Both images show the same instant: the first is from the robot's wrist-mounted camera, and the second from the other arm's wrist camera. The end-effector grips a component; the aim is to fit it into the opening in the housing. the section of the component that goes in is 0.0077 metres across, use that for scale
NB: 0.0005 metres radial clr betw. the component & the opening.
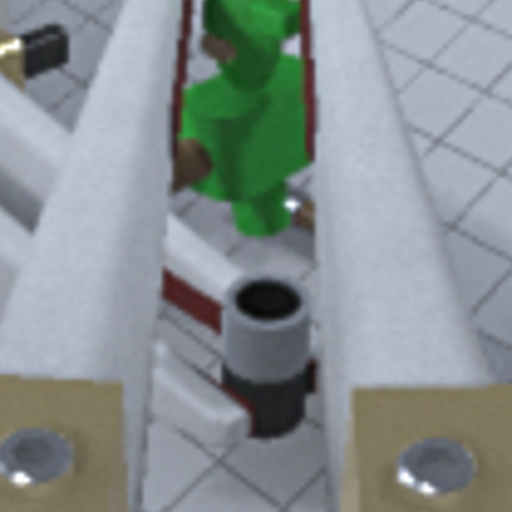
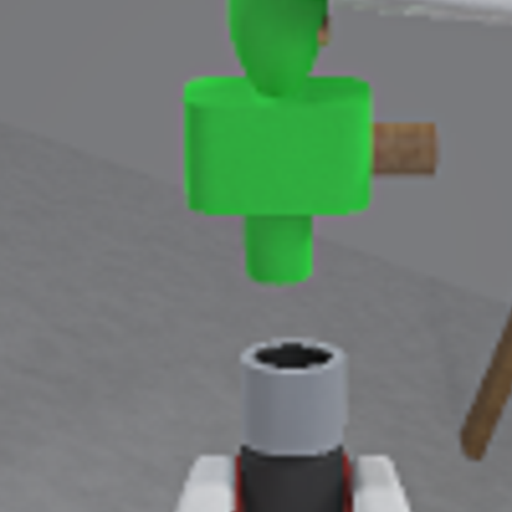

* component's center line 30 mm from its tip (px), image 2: (277, 15)
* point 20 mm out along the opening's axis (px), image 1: (272, 186)
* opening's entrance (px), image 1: (267, 300)
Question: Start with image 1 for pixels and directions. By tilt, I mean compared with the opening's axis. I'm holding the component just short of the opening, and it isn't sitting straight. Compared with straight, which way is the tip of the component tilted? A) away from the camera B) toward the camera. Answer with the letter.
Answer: B
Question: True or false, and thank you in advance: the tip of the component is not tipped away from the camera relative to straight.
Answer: True
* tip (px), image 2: (278, 272)
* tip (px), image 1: (262, 223)
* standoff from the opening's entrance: 11.1 mm
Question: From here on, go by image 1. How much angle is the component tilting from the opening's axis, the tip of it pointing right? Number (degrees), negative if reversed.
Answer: 6
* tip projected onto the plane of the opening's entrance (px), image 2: (278, 364)
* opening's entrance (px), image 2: (292, 355)
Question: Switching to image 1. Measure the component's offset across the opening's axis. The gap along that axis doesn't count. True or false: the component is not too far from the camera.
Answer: False
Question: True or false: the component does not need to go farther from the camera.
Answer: True
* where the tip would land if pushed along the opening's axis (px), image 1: (259, 284)
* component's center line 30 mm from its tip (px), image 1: (244, 25)
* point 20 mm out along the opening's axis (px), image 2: (292, 190)
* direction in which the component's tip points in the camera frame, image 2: [0.00, 0.92, 0.38]
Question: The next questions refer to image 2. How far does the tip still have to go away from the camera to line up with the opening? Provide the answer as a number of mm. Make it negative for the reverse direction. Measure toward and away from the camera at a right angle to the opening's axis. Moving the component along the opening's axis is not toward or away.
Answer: 3.2
